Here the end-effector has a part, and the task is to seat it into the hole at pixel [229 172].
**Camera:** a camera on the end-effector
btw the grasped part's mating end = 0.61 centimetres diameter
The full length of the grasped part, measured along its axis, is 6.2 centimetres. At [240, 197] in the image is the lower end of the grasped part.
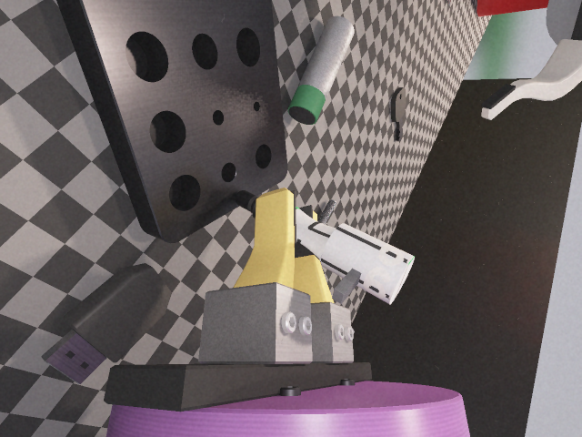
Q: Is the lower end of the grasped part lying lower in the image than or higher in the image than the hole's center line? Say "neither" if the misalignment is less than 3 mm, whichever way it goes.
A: lower
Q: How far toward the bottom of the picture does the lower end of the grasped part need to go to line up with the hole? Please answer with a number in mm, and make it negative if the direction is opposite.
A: -7.5
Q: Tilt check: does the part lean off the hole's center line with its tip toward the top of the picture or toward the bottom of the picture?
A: up
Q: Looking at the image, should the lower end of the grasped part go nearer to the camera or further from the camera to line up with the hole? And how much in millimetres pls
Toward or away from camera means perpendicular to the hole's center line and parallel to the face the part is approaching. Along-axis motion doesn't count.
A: 7.3 mm nearer
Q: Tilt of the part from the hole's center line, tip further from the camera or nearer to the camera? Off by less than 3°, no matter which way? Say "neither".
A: nearer
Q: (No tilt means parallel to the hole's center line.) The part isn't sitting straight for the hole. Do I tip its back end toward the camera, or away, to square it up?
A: Toward
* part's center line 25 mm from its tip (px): [294, 225]
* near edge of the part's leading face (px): [235, 196]
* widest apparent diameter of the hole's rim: 19 px
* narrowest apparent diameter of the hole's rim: 14 px
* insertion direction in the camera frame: [-0.80, -0.22, 0.56]
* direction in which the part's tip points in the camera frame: [-0.79, -0.40, 0.46]
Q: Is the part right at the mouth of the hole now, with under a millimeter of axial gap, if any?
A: yes
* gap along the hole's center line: 0.7 mm
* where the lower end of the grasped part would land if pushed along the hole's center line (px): [239, 196]
